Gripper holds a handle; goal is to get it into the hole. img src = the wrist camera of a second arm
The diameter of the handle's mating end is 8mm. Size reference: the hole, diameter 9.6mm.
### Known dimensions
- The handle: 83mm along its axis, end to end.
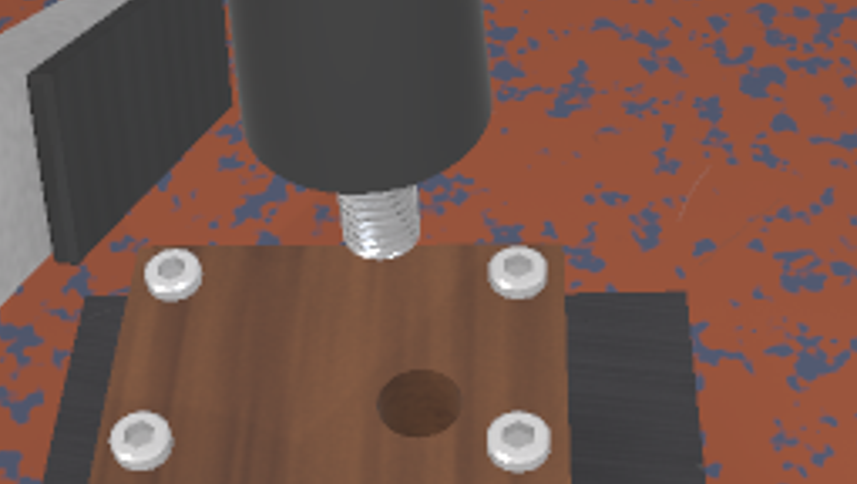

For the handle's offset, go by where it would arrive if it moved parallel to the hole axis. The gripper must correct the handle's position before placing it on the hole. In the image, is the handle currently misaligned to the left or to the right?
To the left
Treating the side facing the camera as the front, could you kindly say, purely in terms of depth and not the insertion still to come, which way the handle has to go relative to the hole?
Toward the front
